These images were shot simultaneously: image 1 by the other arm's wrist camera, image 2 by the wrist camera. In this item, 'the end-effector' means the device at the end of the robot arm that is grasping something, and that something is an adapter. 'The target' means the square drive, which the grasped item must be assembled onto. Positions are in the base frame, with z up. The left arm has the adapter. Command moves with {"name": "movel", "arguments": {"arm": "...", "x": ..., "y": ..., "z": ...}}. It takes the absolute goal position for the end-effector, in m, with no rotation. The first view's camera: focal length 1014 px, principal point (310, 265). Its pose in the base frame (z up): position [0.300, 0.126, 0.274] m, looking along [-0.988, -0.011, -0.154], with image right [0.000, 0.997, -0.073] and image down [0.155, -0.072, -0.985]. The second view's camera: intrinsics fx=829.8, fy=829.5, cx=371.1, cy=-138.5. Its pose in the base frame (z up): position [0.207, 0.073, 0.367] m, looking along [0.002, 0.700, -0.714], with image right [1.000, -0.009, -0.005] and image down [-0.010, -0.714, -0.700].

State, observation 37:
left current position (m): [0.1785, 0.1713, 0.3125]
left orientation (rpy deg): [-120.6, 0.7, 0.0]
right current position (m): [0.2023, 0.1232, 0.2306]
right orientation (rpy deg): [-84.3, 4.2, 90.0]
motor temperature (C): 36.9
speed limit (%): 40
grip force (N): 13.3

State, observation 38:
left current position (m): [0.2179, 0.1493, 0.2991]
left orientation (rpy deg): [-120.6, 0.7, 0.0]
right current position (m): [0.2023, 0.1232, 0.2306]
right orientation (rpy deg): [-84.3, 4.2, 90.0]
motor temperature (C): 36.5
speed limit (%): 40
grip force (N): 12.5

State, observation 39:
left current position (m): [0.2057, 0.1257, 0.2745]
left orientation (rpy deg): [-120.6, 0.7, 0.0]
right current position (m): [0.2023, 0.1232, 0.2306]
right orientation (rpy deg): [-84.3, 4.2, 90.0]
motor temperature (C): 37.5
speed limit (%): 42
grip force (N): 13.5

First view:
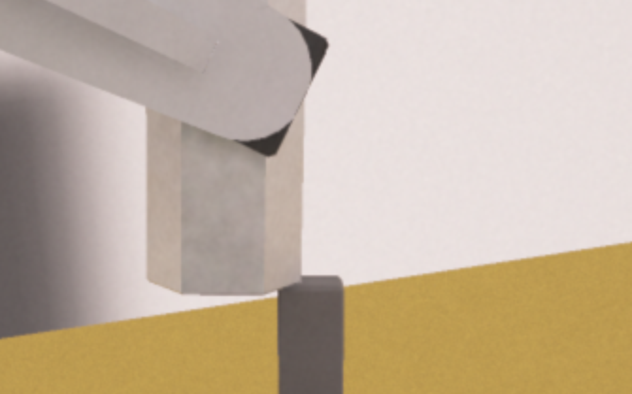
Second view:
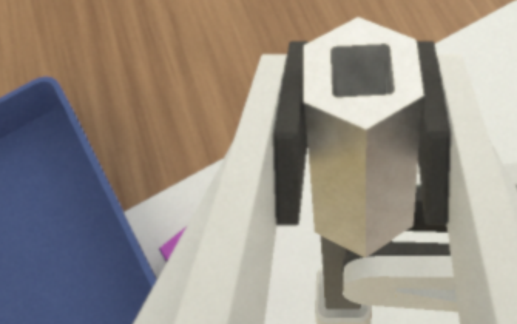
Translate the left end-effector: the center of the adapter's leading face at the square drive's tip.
{"name": "movel", "arguments": {"arm": "left", "x": 0.2025, "y": 0.1338, "z": 0.2736}}
